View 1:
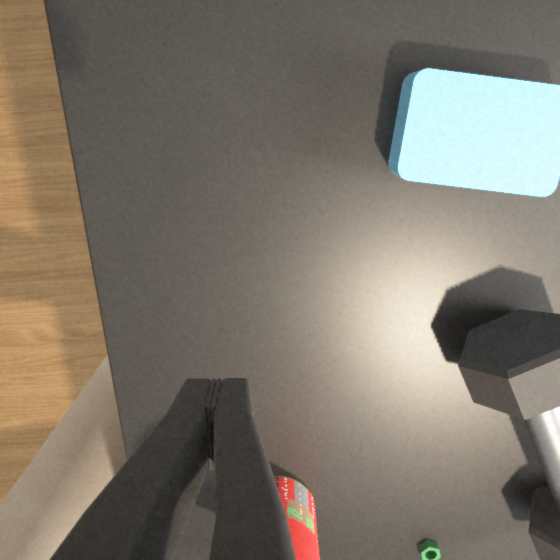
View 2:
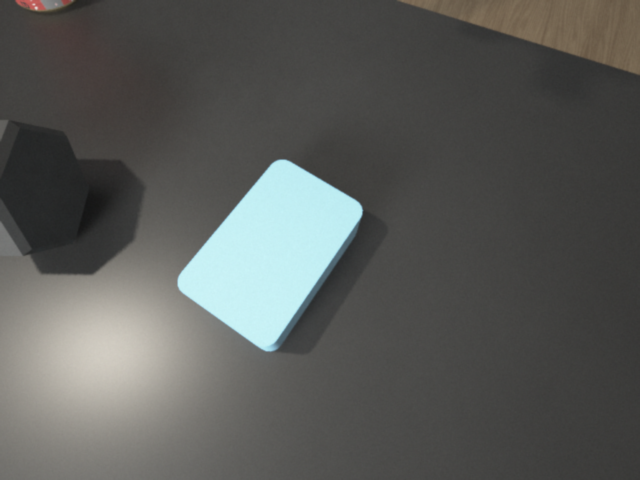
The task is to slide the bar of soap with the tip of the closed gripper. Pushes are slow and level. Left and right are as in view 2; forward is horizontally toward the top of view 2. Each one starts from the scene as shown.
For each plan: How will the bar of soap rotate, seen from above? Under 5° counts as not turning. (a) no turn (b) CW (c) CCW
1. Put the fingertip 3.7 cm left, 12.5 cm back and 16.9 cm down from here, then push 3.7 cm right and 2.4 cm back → c
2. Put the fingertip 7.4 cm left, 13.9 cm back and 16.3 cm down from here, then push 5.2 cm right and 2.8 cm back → c
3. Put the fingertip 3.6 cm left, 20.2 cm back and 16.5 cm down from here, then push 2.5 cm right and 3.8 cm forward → a
